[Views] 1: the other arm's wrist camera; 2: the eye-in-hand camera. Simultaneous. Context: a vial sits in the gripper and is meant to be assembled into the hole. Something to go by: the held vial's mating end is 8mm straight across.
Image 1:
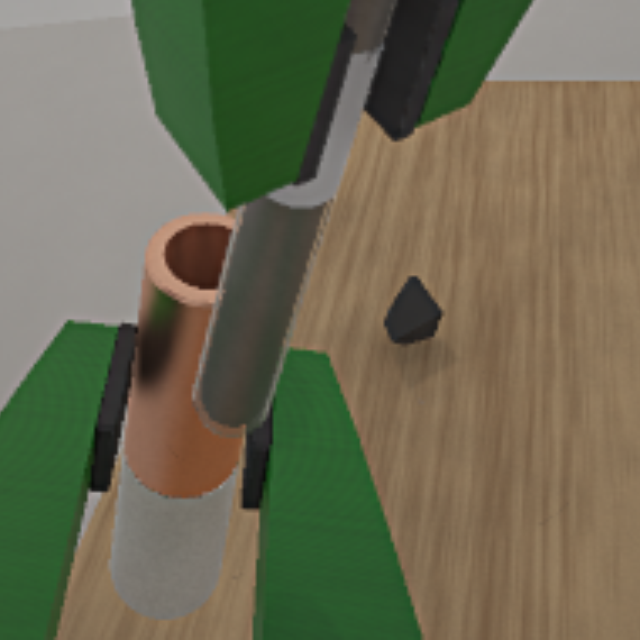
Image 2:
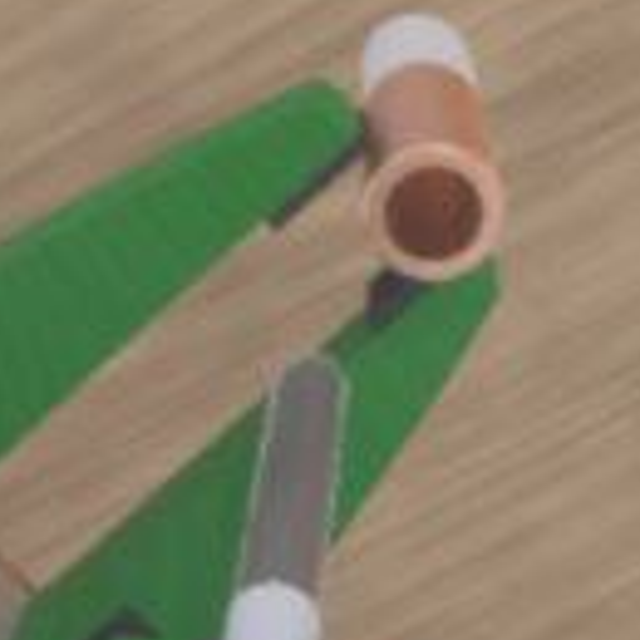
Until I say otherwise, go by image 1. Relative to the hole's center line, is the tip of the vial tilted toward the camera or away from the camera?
away

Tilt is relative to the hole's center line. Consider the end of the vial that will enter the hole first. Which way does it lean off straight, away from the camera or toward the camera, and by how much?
Away from the camera, 8.4°

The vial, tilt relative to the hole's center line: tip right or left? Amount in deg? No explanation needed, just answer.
3.7 degrees left

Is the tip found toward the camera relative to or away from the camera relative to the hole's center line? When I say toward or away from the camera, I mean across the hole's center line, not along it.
toward
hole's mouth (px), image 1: [209, 255]
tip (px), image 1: [230, 402]
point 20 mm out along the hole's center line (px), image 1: [228, 119]
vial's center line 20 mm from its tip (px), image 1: [265, 274]
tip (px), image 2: [311, 379]
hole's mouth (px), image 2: [433, 214]
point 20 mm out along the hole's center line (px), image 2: [443, 295]
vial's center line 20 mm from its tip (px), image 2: [291, 509]
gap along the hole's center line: 0.21 cm
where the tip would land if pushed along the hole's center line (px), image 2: [311, 370]
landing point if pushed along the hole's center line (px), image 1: [227, 417]

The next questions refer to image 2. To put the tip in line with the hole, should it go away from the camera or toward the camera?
toward

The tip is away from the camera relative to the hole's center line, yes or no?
yes
